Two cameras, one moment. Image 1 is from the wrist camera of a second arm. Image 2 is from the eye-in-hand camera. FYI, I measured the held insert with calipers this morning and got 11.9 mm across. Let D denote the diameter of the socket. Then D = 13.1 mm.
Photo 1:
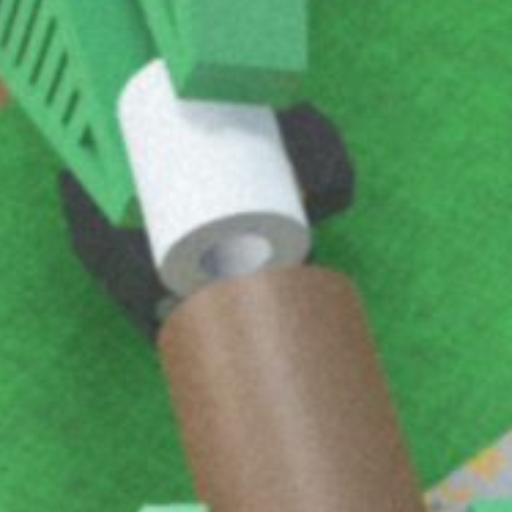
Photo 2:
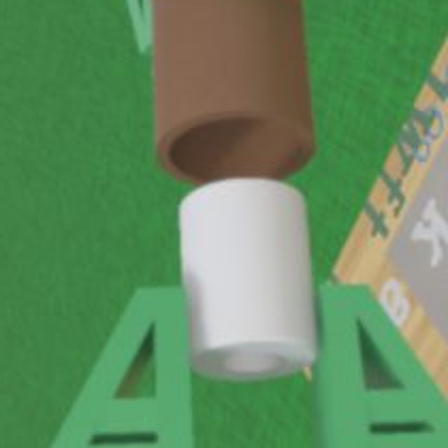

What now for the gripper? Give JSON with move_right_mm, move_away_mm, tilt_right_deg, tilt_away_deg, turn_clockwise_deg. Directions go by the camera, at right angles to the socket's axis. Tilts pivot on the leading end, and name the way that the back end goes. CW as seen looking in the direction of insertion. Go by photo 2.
{"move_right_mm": -0.3, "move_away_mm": 0.3, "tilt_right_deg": 0, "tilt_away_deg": 0, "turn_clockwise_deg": 0}
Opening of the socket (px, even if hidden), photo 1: [259, 323]
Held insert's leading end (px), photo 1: [235, 256]
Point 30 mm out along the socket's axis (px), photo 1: [172, 12]
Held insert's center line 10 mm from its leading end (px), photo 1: [205, 150]
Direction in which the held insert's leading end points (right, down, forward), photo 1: [0.26, 0.90, -0.35]
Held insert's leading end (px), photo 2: [242, 208]
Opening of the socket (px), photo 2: [236, 152]
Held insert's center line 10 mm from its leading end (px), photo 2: [249, 306]
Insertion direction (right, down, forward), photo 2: [-0.07, -0.92, 0.38]
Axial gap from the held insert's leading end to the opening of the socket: 6 mm
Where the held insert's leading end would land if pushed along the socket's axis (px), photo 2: [239, 151]
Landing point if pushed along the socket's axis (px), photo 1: [254, 325]
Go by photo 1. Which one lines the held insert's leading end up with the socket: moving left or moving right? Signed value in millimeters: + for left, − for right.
0
